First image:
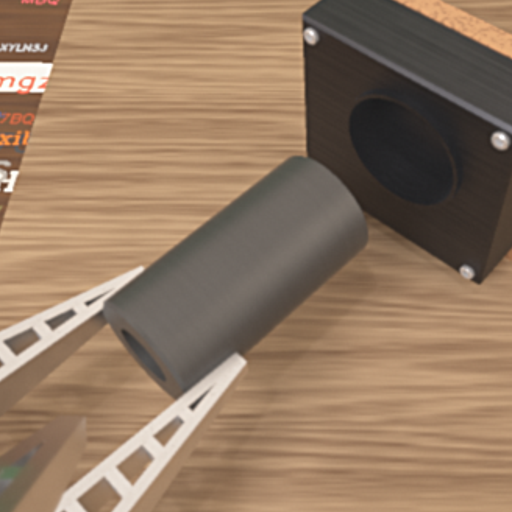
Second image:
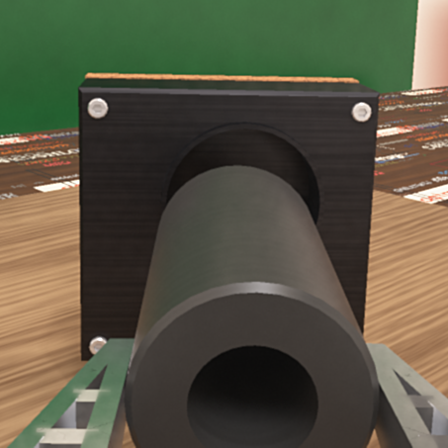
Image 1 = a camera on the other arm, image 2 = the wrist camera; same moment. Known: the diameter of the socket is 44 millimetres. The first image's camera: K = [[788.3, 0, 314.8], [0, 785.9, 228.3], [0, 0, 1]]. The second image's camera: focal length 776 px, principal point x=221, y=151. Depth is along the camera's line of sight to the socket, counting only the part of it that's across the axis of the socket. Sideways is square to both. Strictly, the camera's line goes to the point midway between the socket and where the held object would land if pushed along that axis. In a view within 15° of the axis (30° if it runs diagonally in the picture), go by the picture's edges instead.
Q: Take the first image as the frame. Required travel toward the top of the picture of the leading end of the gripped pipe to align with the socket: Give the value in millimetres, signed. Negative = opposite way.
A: -4.5
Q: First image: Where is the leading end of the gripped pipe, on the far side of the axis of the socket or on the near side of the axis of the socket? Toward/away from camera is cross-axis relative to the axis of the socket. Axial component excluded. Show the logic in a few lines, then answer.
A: The first image: leading end at x=324, y=204, socket at x=399, y=153
The second image: leading end at x=236, y=242, socket at x=243, y=205
Let g be the gap along the axis, d the offset away from the first image's camera, and s the offset downward in the first image
s ≈ -4.5 mm
In the first image it looks 28.6 mm out along the axis: 0.82 g + 0.57 d + 0.01 s = 28.6
In the second image it looks -5.0 mm across the axis (right is positive): -0.76 d + 0.65 s = -5.0
Solving: g = 33.0 mm, d = 2.7 mm
=> far side
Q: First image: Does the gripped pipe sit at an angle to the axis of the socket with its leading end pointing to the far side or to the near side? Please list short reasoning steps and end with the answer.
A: If it were straight, the gripped pipe would be seen about 62° from end-on
It's seen about 64° from end-on
Its rear end leans 64 - 62 = 2° to the far side, so its leading end points to the near side
=> near side
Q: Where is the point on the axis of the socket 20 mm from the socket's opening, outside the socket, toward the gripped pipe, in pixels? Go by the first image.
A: x=362, y=188
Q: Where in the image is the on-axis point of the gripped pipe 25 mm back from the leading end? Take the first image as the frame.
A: x=268, y=251
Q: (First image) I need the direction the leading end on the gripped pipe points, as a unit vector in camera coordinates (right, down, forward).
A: [0.70, -0.59, 0.41]
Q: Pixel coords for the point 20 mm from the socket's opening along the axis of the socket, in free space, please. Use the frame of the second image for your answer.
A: x=251, y=225
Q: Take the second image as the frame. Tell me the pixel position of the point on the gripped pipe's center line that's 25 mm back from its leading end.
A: x=240, y=281
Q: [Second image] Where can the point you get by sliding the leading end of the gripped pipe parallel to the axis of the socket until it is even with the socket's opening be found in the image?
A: x=225, y=206
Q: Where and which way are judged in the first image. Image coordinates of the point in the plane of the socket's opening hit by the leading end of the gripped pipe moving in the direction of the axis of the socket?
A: x=386, y=146
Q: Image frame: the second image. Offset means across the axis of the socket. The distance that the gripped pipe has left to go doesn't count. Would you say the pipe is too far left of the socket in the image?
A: Yes
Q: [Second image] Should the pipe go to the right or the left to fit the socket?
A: It should go to the right.
